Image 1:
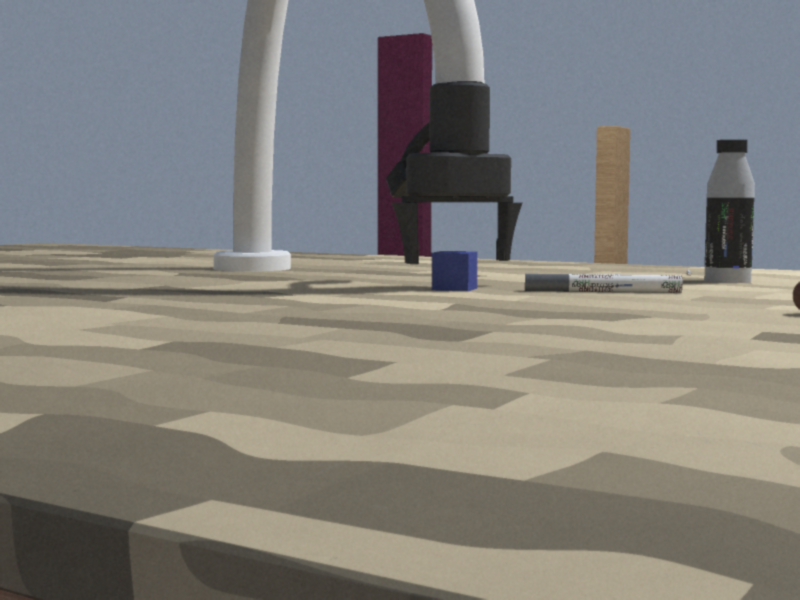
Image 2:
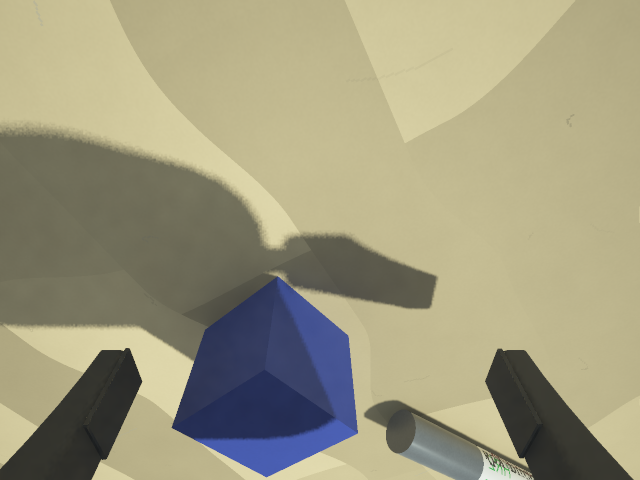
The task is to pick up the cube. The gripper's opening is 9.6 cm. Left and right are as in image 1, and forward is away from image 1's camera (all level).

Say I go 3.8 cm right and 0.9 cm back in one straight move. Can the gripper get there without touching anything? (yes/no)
no
